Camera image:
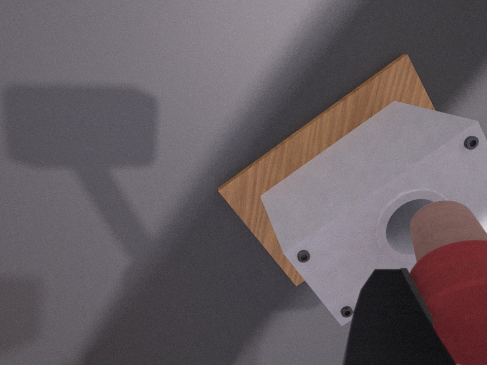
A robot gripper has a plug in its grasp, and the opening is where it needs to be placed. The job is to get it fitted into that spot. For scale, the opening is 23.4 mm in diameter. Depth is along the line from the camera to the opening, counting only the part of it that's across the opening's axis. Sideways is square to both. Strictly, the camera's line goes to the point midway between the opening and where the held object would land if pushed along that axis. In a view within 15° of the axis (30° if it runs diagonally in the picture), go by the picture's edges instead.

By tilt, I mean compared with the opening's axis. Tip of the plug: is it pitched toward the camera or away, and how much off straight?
Away, 8°
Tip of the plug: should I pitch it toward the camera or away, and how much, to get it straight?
Toward, 8°
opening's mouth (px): (415, 227)
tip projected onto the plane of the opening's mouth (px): (425, 213)
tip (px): (441, 225)
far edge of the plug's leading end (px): (461, 242)
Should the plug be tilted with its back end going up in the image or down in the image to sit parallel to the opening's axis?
up
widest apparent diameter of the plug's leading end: 65 px
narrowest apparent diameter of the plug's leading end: 48 px
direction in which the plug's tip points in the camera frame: [0.19, -0.49, 0.85]
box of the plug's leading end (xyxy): [409, 200, 474, 248]
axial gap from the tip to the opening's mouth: 10.0 mm
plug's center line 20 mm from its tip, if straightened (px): (482, 254)
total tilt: 21°
